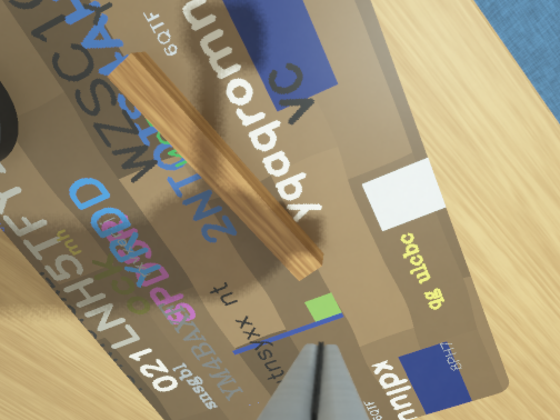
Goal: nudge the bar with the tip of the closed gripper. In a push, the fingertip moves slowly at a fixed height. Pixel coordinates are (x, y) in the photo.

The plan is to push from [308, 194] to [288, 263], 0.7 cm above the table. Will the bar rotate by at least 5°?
Yes
